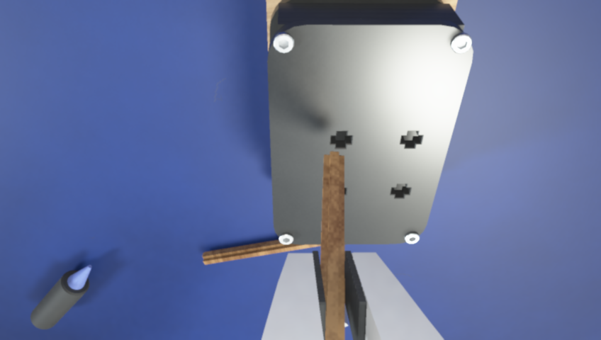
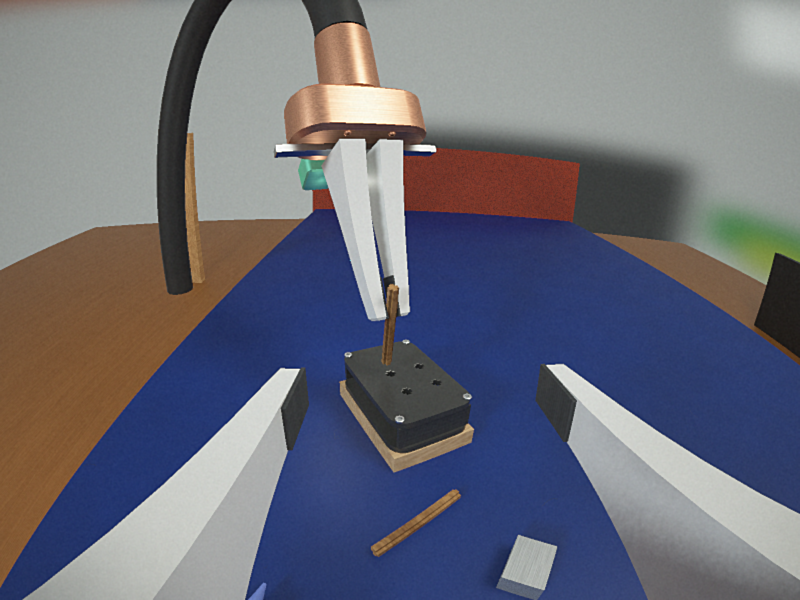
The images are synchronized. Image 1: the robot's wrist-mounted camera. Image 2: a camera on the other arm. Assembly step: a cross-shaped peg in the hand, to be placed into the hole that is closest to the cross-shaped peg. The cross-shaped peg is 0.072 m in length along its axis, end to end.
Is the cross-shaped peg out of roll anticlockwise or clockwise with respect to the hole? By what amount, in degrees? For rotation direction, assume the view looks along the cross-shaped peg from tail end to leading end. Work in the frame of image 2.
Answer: 0°

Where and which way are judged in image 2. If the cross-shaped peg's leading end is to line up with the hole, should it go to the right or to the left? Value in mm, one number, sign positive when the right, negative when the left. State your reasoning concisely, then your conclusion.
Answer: Leading end at (386, 362), hole at (390, 373)
Gap along the axis ≈ 11.0 mm
Pushed straight in, it lands at (386, 374)
Its miss has a component of 4.7 px to the left
Scale that way ≈ 1.26 px/mm
Offset = 4.7 / 1.26 = 3.7 mm
So: 3.7

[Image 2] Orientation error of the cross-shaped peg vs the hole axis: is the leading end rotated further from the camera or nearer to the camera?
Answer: further

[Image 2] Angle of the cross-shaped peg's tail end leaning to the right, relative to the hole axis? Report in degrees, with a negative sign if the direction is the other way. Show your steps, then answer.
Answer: Leading end at (386, 362)
50 mm back along its center line: (391, 312)
If it were straight, that would be at (387, 303)
The difference has a component of 3.5 px to the right
At about 1.42 px/mm, that's 3.5 / 1.42 = 2.5 mm
Its tail end leans asin(2.5 / 50) = 3° that way, so its leading end points to the left
So: 3

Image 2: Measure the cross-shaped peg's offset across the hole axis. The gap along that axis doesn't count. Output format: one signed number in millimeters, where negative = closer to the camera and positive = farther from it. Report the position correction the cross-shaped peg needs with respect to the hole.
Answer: 0.9

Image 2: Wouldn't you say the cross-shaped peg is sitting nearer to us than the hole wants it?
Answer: Yes
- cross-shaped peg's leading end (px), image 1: (333, 156)
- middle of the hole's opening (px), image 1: (341, 140)
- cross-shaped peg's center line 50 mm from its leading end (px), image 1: (331, 294)
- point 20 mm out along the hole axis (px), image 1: (346, 175)
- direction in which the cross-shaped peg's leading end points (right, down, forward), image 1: [0.05, -0.81, 0.58]
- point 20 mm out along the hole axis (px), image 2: (391, 351)
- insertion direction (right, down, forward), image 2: [-0.04, 0.92, 0.39]
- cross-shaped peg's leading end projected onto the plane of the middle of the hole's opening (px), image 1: (331, 138)

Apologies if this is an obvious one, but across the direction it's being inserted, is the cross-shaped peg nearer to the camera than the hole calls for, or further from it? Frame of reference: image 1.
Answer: nearer

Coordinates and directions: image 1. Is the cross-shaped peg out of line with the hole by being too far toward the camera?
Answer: Yes

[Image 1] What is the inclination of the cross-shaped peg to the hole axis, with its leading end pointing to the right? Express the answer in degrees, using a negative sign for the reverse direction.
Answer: 6
